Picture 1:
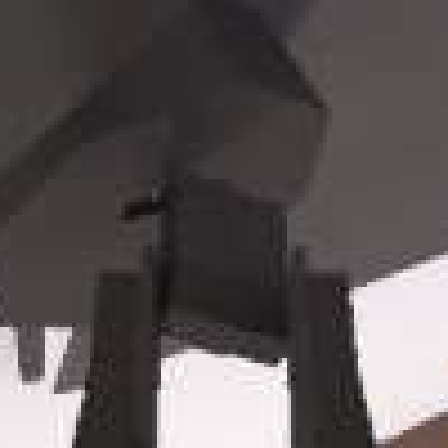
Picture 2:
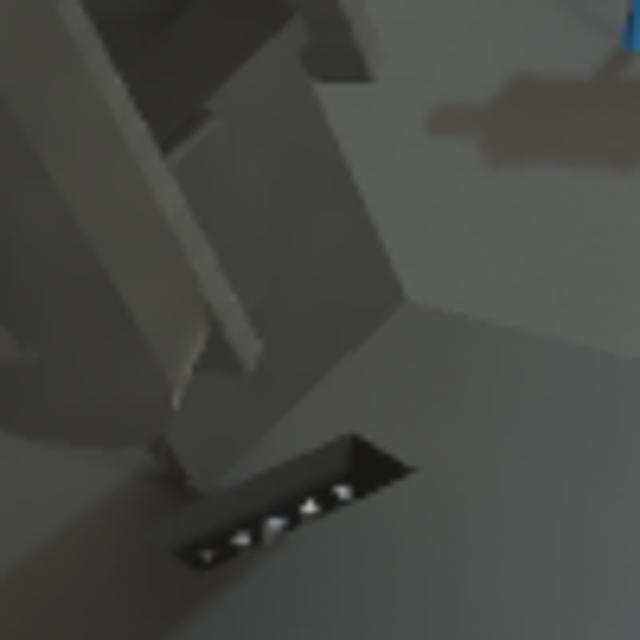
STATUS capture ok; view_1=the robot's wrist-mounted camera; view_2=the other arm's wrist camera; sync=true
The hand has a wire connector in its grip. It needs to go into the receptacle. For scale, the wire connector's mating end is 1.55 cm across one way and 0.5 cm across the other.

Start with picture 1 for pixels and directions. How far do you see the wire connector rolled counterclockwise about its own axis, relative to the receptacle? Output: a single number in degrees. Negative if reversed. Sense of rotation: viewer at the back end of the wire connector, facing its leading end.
-3

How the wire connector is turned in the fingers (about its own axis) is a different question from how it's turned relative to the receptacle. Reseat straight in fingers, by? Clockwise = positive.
-28°

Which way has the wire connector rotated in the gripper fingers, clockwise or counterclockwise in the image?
Clockwise

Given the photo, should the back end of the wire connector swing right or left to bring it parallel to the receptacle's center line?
Right

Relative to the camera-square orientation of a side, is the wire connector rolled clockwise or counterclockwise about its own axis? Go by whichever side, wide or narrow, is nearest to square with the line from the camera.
Clockwise

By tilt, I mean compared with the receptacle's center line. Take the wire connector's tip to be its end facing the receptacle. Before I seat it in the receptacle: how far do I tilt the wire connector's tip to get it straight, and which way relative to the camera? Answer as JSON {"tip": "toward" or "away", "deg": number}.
{"tip": "toward", "deg": 21}

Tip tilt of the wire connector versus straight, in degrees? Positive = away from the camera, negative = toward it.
+21°

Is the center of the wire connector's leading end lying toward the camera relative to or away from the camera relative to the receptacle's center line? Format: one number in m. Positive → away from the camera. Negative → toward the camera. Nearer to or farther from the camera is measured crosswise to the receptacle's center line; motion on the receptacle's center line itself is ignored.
-0.0012

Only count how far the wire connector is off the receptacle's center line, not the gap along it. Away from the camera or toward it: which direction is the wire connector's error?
Toward the camera.

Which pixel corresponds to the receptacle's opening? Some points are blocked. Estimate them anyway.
[174, 200]

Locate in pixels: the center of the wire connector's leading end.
[224, 198]

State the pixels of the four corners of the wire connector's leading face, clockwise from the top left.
[179, 168], [284, 205], [266, 226], [162, 191]

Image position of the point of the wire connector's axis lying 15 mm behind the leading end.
[224, 289]

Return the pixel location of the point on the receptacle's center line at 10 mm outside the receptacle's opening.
[209, 260]

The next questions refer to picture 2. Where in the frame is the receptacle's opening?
[278, 500]

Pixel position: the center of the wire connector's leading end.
[277, 380]

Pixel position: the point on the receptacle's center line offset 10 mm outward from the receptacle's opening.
[293, 340]

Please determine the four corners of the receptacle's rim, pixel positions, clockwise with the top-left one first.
[136, 529], [352, 431], [418, 471], [199, 574]

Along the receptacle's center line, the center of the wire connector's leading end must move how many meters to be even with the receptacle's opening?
0.0040 m

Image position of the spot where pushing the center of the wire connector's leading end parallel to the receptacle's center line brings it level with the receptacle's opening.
[271, 442]

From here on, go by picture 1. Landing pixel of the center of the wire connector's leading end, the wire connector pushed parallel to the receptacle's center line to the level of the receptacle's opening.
[210, 174]
